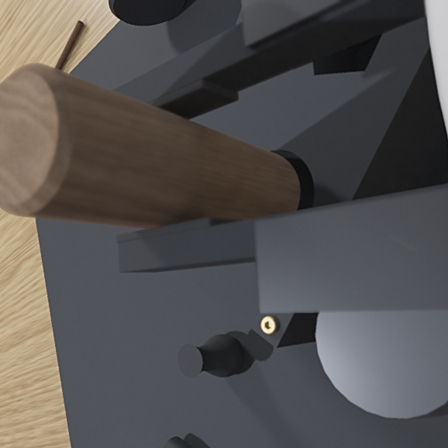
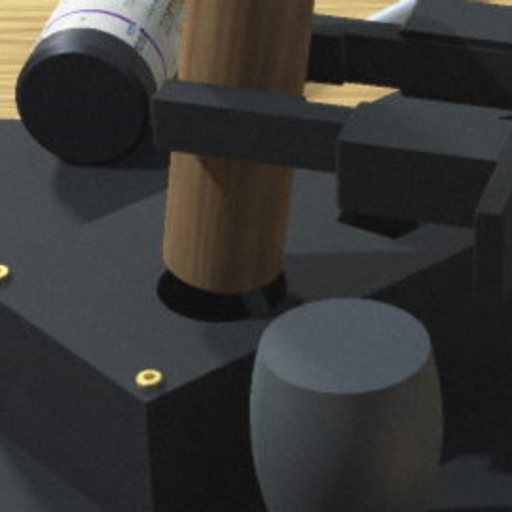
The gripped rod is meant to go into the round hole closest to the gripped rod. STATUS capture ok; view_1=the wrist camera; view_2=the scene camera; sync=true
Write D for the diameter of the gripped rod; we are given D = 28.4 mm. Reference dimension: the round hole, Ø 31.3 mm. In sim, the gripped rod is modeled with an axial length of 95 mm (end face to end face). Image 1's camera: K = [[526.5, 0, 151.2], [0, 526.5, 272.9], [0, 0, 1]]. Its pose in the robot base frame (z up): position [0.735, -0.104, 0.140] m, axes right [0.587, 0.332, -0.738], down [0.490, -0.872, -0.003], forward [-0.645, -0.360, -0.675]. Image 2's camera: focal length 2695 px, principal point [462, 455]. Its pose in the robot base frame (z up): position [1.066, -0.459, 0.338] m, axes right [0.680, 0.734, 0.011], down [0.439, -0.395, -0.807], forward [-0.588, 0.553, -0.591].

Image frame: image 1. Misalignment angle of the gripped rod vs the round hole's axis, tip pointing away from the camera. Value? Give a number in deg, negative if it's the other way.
8
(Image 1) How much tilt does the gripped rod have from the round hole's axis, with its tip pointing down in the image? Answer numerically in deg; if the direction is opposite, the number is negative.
2
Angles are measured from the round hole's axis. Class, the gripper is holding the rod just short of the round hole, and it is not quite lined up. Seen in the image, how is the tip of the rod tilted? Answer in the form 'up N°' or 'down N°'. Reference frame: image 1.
down 2°
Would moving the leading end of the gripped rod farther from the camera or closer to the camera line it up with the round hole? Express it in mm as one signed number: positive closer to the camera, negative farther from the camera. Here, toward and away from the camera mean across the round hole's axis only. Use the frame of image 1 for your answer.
-1
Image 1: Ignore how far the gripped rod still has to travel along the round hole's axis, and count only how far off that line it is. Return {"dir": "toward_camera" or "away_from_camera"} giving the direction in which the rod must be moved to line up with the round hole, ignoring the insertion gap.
{"dir": "away_from_camera"}
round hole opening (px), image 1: [272, 197]
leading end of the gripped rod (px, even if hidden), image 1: [261, 196]
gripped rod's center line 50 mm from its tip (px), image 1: [166, 174]
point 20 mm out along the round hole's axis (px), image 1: [234, 190]
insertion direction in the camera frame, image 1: [0.74, 0.00, 0.67]
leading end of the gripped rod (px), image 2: [222, 264]
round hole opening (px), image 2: [222, 286]
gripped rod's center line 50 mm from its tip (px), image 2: [241, 82]
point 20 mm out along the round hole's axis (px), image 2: [219, 214]
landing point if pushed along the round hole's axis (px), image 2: [223, 288]
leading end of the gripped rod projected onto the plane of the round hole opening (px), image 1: [273, 199]
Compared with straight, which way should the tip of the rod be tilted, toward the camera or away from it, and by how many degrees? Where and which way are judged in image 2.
Toward the camera, 3°
